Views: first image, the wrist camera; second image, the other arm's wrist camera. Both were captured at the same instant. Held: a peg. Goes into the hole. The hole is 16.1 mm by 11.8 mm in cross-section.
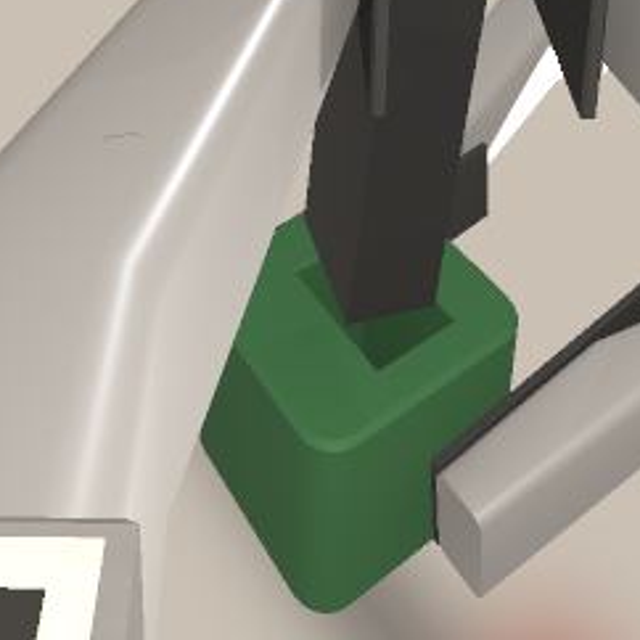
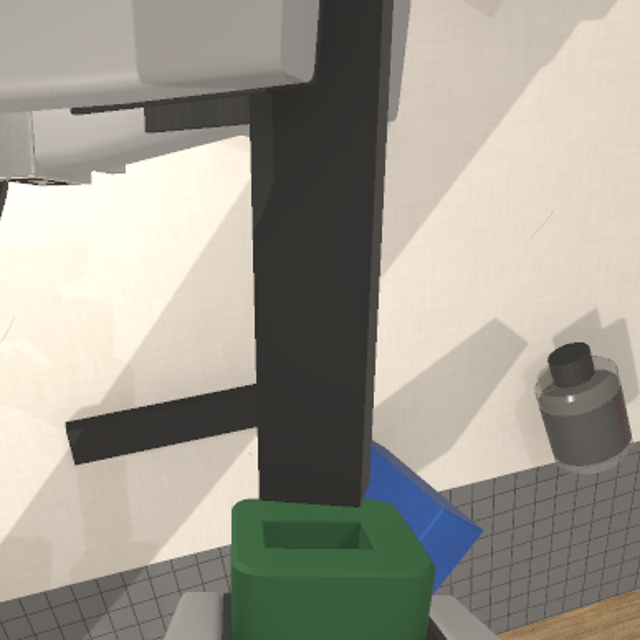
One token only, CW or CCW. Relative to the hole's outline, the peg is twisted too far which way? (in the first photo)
CW

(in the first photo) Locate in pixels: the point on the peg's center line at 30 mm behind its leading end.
[395, 57]

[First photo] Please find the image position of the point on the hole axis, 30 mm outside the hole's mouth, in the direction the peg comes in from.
[385, 92]

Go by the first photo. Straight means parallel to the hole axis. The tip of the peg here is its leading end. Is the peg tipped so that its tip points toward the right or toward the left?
Its tip points toward the left.

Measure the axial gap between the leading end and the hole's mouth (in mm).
6.2 mm

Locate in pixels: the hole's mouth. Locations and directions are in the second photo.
[316, 533]

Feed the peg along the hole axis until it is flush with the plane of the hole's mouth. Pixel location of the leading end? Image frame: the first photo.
[364, 302]

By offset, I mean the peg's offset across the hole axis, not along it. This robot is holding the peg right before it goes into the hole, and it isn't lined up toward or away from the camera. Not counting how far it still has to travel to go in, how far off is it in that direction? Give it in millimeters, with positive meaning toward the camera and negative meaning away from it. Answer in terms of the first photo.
+1.3 mm

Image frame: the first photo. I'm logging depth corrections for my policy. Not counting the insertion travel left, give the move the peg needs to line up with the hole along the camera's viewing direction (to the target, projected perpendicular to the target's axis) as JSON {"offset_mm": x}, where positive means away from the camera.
{"offset_mm": 1.3}

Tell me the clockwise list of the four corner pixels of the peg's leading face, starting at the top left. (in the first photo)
[303, 220], [384, 206], [434, 308], [345, 327]

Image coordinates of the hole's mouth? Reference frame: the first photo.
[373, 294]

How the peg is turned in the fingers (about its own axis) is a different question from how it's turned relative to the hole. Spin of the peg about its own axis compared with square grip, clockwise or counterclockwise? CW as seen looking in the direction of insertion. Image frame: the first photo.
counterclockwise

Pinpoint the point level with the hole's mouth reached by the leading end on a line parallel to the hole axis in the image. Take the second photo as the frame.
[313, 529]

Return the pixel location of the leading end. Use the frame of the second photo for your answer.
[315, 492]

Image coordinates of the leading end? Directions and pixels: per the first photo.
[366, 262]

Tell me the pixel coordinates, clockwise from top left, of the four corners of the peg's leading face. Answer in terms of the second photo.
[276, 477], [369, 483], [360, 508], [259, 501]

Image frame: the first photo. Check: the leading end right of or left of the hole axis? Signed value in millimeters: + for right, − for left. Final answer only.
-1.1

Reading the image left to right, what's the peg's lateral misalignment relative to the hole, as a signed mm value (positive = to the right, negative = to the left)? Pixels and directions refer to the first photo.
-1.1 mm

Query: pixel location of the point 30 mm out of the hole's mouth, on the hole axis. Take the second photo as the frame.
[329, 332]

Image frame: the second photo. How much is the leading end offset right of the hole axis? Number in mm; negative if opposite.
-0.5

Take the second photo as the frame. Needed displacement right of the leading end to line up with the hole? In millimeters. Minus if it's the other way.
0.5

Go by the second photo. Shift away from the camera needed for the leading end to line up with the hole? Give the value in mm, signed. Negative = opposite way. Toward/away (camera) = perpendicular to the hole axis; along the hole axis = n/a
-1.6

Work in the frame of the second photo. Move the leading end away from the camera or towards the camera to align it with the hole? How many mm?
towards, 1.6 mm
